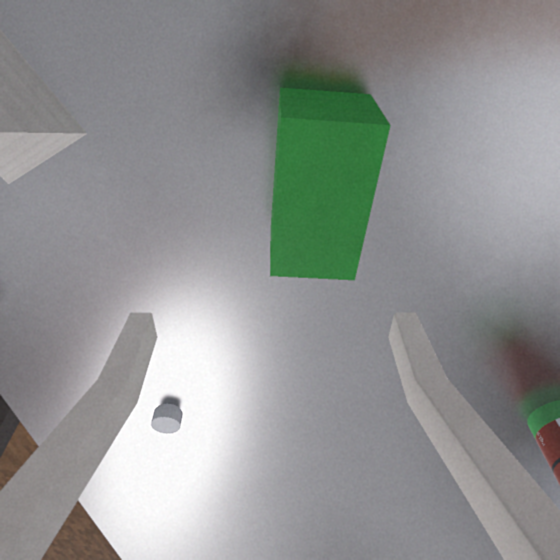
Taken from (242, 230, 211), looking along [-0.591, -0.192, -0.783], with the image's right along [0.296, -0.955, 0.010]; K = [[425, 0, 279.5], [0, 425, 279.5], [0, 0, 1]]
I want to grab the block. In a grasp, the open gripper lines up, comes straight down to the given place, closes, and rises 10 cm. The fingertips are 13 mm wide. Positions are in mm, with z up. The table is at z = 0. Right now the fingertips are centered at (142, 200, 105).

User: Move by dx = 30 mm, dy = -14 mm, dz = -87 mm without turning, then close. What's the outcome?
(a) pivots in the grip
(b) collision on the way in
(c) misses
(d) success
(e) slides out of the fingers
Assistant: d
